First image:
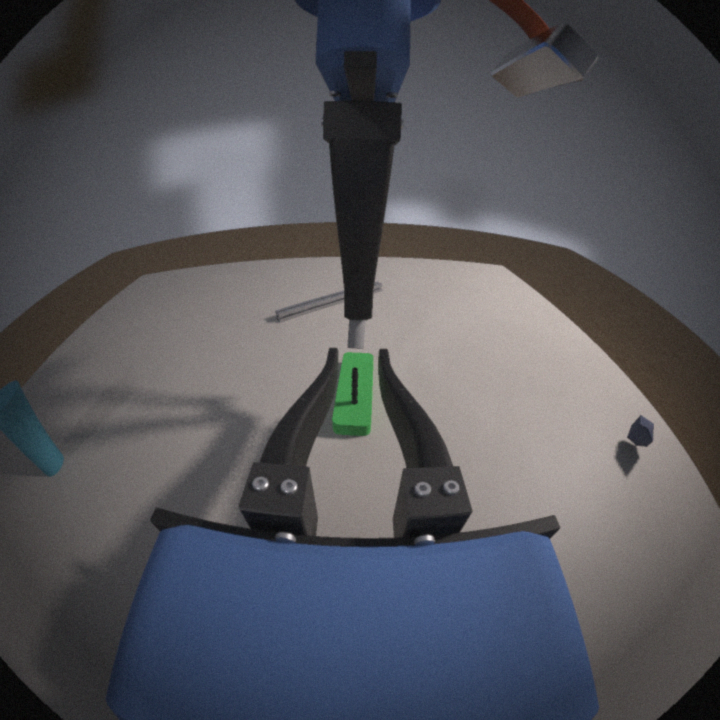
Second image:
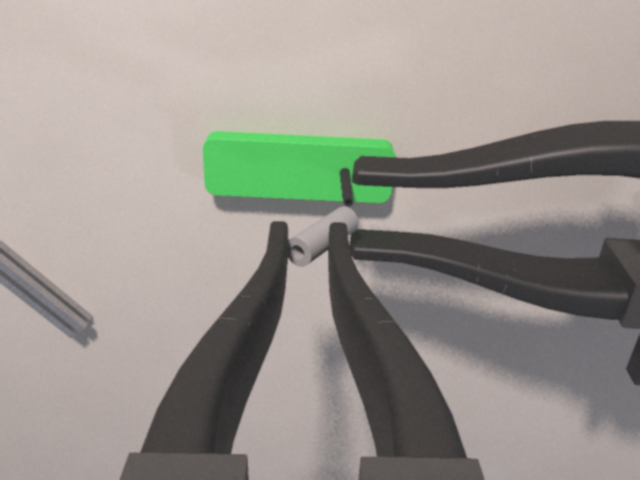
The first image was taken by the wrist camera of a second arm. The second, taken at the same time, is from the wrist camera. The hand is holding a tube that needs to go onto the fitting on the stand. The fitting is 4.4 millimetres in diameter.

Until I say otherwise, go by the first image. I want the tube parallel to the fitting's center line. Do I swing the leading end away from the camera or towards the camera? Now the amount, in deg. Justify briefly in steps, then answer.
If it were straight, the tube would be seen about 56° from end-on
It's seen about 89° from end-on
Its rear end leans 89 - 56 = 33° away from the camera, so its leading end points towards the camera
So: 33 degrees away
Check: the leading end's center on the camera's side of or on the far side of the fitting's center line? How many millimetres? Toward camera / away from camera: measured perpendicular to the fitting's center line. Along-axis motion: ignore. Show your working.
The first image: leading end at (355, 348), fitting at (355, 368)
The second image: leading end at (346, 219), fitting at (348, 202)
Let g be the gap along the axis, d the offset away from the first image's camera, and s the offset to the right in the first image
s ≈ 0.1 mm
In the first image it looks 11.3 mm out along the axis: 0.78 g + 0.62 d = 11.3
In the second image it looks -1.4 mm across the axis (right is positive): -0.99 d + 0.14 s = -1.4
Solving: g = 13.4 mm, d = 1.4 mm
So: 1.4 mm to the far side
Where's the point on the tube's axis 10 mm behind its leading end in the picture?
(356, 330)
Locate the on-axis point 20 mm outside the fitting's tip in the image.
(355, 339)
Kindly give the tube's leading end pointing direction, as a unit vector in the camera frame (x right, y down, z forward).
[-0.06, 1.00, 0.05]
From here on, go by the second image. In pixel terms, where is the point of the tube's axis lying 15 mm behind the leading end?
(321, 236)
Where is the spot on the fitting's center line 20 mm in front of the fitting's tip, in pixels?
(351, 229)
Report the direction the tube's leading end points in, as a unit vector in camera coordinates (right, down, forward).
[0.56, -0.38, 0.74]
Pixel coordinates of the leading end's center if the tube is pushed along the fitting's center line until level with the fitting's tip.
(344, 202)
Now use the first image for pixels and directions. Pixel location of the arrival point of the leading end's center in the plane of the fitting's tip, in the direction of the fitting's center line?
(355, 367)
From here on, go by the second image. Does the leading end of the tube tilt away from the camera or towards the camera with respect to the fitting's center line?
Away
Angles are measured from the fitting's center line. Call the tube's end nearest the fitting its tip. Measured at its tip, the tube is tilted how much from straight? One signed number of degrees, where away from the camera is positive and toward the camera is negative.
+8°
